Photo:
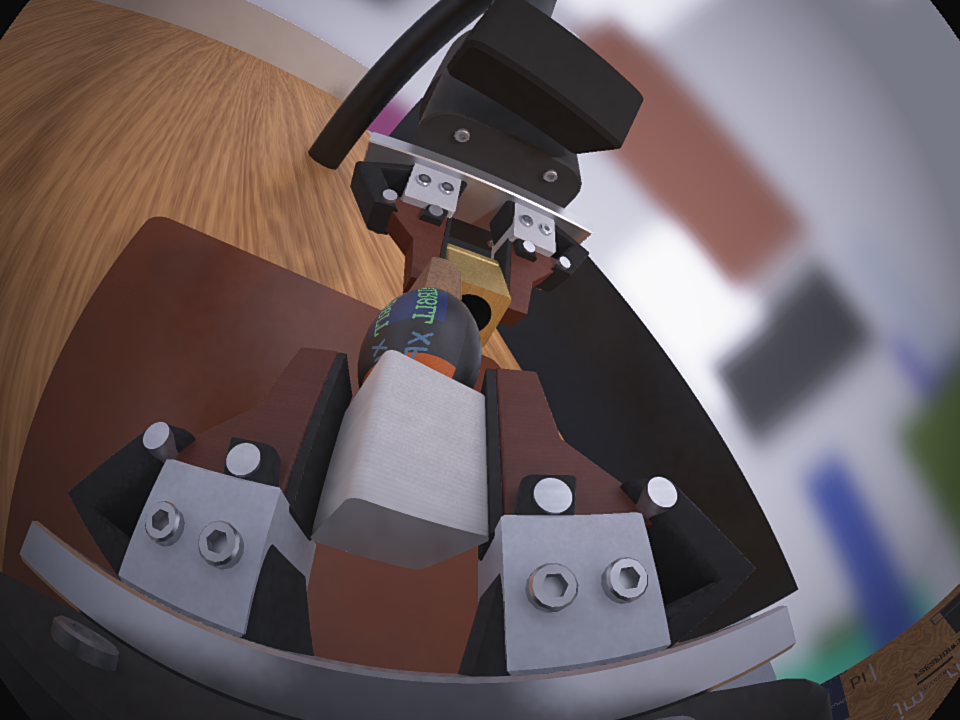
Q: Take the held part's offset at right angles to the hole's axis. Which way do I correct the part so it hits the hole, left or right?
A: right
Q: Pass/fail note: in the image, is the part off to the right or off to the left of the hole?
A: Off to the left
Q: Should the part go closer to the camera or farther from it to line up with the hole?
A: Farther
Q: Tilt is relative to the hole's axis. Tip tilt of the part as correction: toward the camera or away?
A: As correction, the tip should be tilted 3° toward the camera.
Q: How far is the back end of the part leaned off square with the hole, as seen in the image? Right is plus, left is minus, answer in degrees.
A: -6°
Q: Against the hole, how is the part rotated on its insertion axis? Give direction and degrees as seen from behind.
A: Clockwise 11°
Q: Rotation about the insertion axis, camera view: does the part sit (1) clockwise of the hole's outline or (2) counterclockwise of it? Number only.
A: 1
